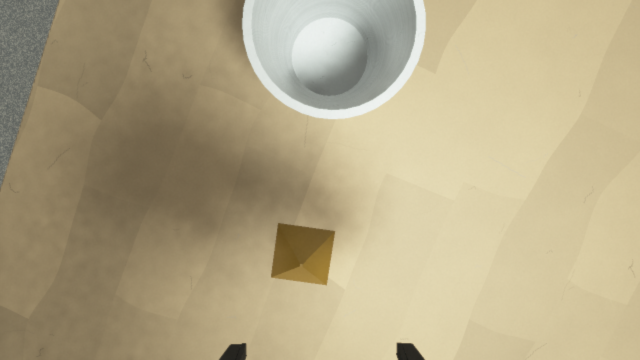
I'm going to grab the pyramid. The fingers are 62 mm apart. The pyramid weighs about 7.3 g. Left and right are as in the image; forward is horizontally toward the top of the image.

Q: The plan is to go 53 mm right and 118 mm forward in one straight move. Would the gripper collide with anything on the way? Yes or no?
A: No
